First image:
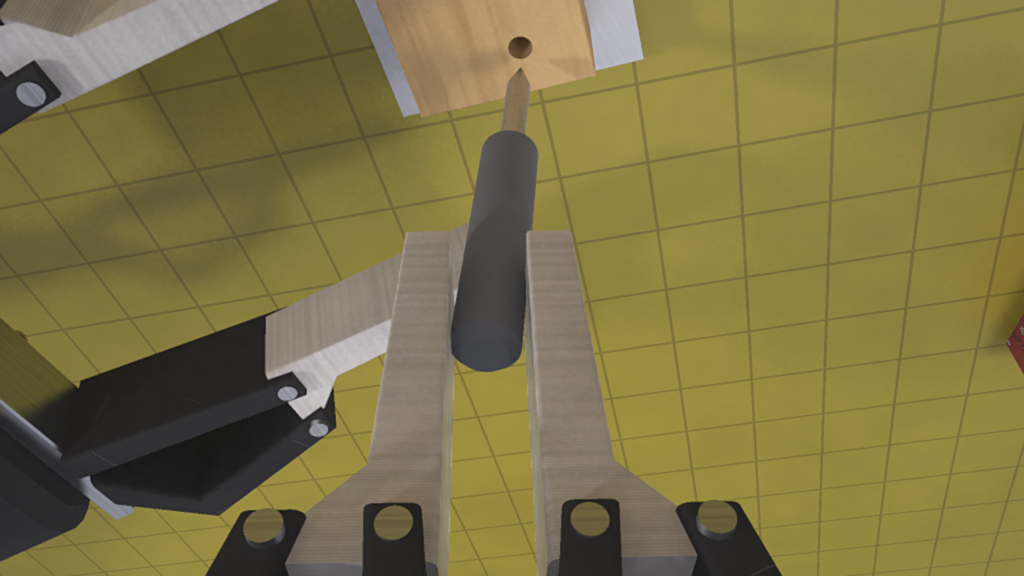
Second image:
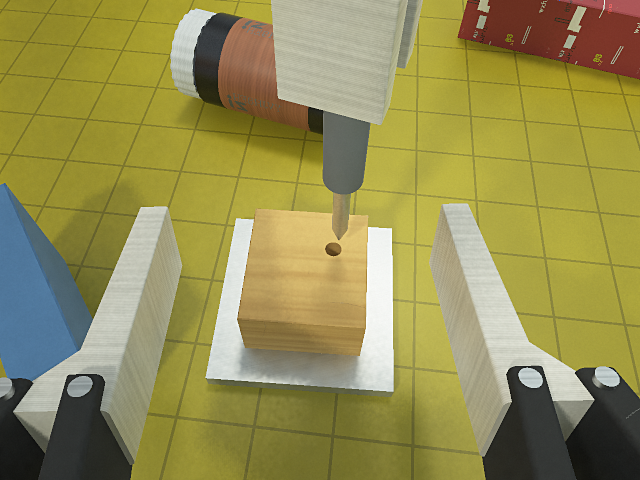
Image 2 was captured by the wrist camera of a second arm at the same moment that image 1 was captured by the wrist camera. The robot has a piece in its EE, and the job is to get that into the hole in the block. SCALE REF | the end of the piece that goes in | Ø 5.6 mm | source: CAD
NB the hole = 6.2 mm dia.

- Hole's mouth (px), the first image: (520, 47)
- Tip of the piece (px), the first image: (520, 69)
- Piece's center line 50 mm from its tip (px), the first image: (505, 191)
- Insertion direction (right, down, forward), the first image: [0.01, -0.68, 0.73]
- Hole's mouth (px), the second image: (333, 249)
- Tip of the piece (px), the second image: (339, 239)
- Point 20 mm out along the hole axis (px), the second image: (335, 217)
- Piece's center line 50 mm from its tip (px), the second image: (345, 149)
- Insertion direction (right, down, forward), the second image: [-0.02, 0.55, 0.84]
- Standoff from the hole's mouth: 7.5 mm
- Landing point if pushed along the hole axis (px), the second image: (338, 250)
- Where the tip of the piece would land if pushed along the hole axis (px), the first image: (520, 54)
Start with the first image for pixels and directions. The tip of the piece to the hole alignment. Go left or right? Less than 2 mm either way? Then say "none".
none
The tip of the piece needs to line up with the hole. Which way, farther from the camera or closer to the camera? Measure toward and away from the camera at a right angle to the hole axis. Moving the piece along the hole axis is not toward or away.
Closer
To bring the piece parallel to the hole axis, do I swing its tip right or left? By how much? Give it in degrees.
Left, 4°
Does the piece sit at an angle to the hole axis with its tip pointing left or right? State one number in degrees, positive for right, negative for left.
4
